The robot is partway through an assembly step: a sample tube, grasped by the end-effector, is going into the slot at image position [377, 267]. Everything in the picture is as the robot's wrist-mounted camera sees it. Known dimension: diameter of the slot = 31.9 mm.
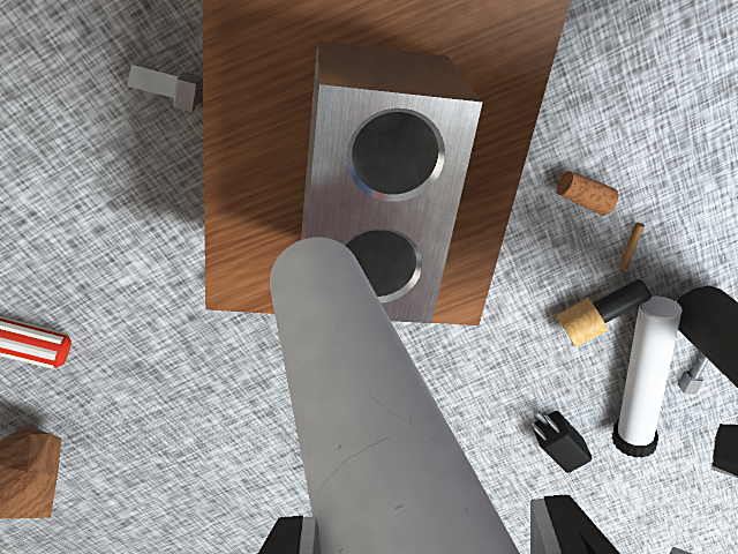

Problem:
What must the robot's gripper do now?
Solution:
Swing the sample tube's back end 8.7 deg left and 9.2 deg to the far side, pivoting on its tip. Shift the sample tube 22.1 mm right and 30.1 mm to the far side. Then slide it straight in.
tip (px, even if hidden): (315, 279)
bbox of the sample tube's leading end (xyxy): [274, 240, 355, 316]
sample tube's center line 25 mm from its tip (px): (328, 315)
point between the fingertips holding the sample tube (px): (425, 535)
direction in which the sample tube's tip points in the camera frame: [-0.22, -0.38, 0.90]
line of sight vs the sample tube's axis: 24.4 deg
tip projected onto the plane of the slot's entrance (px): (314, 205)
